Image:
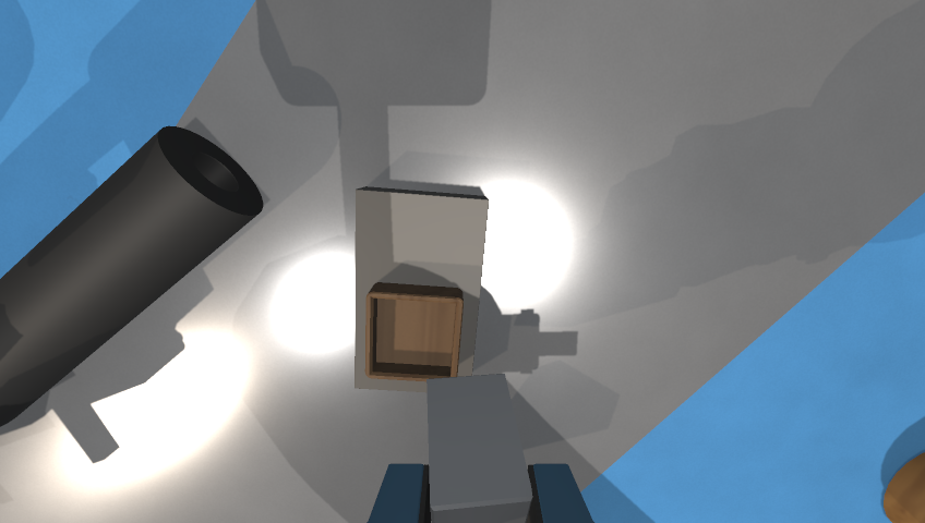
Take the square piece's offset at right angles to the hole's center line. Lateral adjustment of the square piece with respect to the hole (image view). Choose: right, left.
Left
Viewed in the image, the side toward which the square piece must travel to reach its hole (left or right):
Left
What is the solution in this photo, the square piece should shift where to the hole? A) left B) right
A
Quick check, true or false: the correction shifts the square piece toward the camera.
True
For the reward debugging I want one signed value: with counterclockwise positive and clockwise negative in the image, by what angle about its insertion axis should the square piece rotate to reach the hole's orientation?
-4.9°
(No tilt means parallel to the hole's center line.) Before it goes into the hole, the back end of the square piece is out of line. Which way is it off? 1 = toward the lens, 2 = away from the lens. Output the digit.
2
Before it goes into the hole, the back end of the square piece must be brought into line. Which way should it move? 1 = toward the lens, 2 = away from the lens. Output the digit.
1
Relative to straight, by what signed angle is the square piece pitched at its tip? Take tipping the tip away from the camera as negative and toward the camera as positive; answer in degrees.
+19.8°
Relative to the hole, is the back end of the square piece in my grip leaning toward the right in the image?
Yes
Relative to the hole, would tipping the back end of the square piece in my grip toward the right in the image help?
No
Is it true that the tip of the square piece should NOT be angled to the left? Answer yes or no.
yes
